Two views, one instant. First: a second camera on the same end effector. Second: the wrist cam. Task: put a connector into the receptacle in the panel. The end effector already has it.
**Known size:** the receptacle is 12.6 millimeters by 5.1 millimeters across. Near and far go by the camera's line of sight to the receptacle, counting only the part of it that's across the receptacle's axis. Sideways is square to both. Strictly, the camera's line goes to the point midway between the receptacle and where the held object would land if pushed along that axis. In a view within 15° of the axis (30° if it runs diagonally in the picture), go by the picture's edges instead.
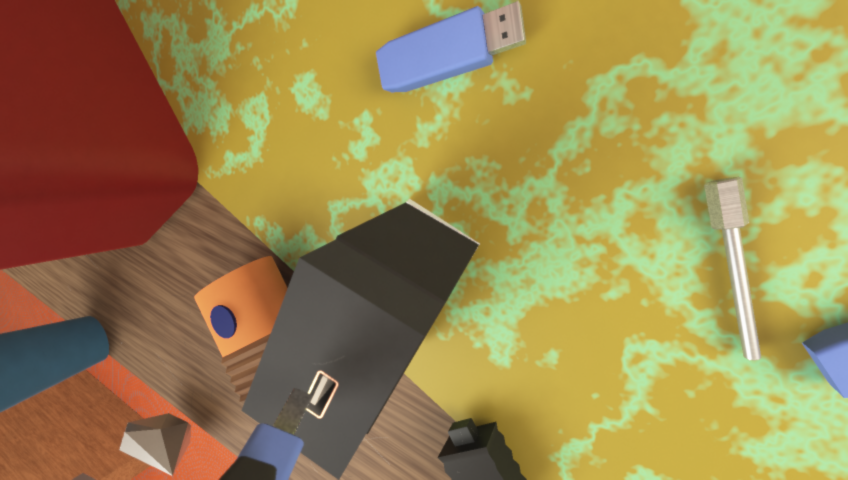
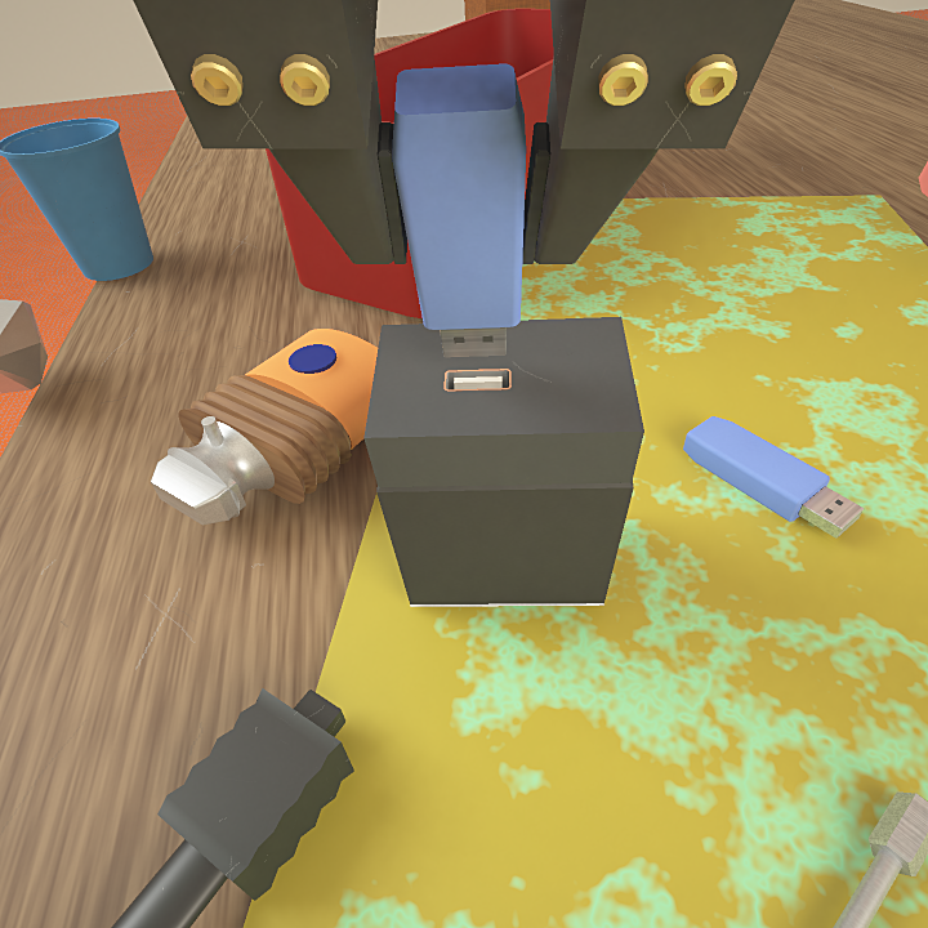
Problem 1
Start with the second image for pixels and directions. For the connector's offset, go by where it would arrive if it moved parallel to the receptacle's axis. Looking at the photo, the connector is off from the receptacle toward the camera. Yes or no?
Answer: No

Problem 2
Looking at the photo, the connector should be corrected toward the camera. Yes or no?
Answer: Yes

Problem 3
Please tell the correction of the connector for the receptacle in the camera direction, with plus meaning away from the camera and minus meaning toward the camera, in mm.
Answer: -2.3 mm

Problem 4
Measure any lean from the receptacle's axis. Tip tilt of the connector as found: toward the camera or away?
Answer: As found, the tip is tilted 13° away from the camera.

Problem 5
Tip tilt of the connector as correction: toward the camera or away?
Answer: As correction, the tip should be tilted 13° toward the camera.
